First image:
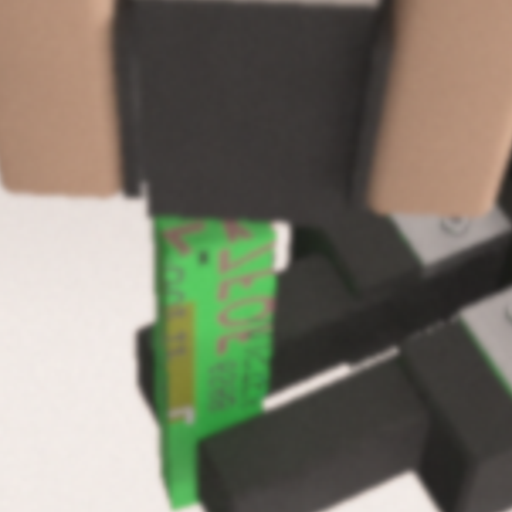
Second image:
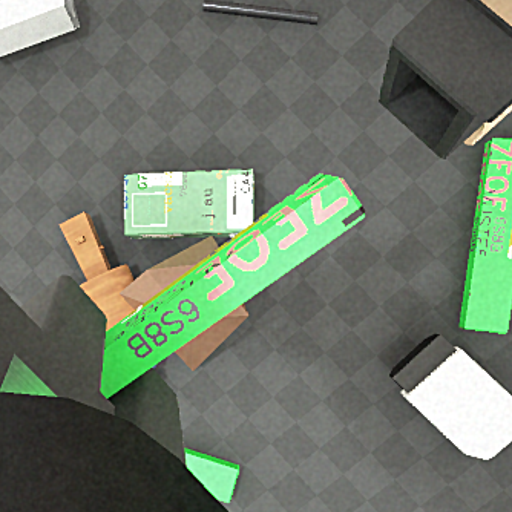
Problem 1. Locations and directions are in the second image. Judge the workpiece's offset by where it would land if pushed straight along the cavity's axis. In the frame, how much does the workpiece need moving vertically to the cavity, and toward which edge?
1.5 mm, toward the top edge
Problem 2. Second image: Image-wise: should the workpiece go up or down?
Up
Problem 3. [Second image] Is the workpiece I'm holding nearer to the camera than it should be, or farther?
It's farther than it should be.
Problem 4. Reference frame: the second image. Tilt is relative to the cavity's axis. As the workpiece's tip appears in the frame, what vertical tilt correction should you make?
Tip tilted up
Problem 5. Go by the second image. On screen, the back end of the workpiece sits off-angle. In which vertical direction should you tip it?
Down
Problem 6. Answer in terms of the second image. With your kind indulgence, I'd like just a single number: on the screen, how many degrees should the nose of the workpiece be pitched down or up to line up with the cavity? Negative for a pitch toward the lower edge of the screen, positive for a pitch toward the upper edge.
+8°
